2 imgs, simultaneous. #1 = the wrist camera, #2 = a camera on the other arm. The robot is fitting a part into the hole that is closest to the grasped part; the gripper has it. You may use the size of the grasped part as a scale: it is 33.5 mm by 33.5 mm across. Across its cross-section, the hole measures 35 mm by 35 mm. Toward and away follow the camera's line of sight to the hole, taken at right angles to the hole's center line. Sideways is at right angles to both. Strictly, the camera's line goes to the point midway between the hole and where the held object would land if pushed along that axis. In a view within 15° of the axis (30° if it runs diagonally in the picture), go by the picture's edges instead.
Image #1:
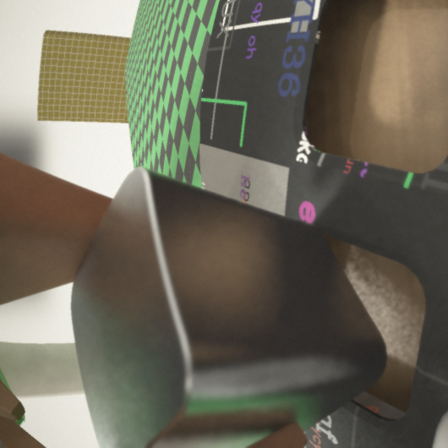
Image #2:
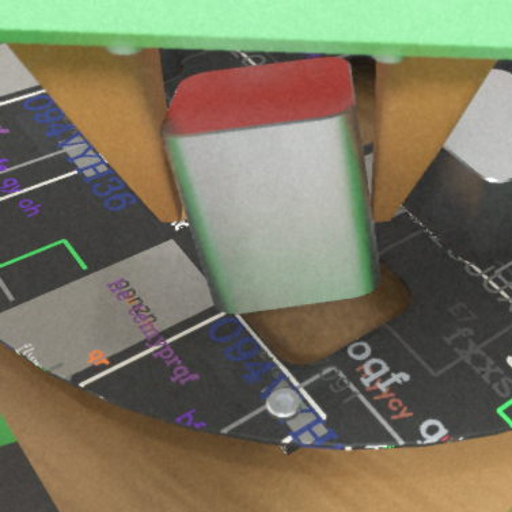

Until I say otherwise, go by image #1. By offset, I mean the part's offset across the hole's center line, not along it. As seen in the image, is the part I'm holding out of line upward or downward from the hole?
upward
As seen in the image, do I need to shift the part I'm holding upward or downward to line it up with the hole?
downward
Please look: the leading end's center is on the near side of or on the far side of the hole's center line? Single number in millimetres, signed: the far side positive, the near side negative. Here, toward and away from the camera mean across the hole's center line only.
3.1
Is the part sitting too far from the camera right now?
Yes
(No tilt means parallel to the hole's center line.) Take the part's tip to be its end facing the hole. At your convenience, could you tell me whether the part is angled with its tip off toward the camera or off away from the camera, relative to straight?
Away
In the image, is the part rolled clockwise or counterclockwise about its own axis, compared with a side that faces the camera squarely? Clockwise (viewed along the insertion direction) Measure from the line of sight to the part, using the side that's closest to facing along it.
Counterclockwise
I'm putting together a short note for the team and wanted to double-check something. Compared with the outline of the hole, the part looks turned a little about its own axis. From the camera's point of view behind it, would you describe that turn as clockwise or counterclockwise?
Clockwise
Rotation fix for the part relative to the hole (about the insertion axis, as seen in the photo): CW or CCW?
CCW
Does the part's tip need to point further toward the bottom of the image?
No
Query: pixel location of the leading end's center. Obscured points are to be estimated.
[293, 334]
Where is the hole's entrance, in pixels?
[340, 328]
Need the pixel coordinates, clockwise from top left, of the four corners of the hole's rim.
[287, 221], [428, 275], [401, 434], [282, 361]
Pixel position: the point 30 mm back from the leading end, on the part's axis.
[151, 330]
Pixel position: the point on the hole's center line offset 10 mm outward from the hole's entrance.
[304, 344]
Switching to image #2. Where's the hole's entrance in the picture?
[314, 282]
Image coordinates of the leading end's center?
[299, 262]
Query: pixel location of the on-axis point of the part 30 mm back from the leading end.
[268, 127]
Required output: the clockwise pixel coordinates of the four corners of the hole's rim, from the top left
[203, 266], [332, 207], [424, 298], [293, 373]
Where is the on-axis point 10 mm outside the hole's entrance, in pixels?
[314, 251]
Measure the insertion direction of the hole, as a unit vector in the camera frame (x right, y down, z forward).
[-0.13, 0.62, 0.78]
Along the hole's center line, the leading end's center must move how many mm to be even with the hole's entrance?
9.0 mm
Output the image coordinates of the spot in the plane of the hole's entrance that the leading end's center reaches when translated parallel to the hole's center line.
[299, 290]
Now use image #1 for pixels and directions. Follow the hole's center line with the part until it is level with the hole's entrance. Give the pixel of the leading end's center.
[325, 320]
